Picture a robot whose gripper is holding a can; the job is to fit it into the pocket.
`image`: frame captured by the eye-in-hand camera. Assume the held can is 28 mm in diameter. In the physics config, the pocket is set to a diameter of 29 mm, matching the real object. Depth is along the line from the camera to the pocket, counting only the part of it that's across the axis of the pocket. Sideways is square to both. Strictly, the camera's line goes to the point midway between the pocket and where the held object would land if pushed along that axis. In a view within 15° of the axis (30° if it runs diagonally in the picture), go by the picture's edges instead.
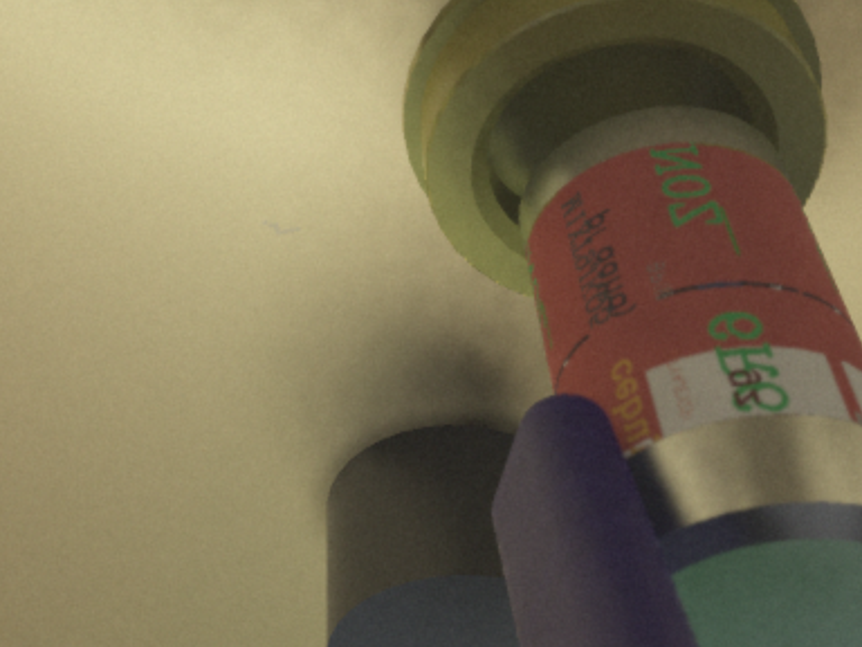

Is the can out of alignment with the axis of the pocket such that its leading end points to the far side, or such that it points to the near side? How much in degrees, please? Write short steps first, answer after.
Leading end at (645, 192)
50 mm back along its center line: (777, 609)
If it were straight, that would be at (764, 568)
The difference has a component of 47.2 px to the far side
At about 7.78 px/mm, that's 47.2 / 7.78 = 6.1 mm
Its back end leans asin(6.1 / 50) = 7° that way, so its leading end points to the near side
Answer: Near side, 7°
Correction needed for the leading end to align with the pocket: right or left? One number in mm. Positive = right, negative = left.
-1.6
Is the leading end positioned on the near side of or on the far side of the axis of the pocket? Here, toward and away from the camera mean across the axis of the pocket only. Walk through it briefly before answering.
Leading end at (645, 192), pocket at (621, 165)
Gap along the axis ≈ 2.6 mm
Pushed straight in, it lands at (641, 178)
Its miss has a component of 17.6 px to the far side
Scale that way ≈ 7.14 px/mm
Offset = 17.6 / 7.14 = 2.5 mm
Answer: Far side
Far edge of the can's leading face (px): (666, 262)
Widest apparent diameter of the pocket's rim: 273 px
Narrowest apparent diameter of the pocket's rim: 207 px
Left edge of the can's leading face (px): (538, 221)
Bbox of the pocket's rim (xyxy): [489, 54, 759, 264]
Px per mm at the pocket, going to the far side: 7.2
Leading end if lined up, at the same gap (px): (625, 179)
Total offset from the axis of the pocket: 2.9 mm
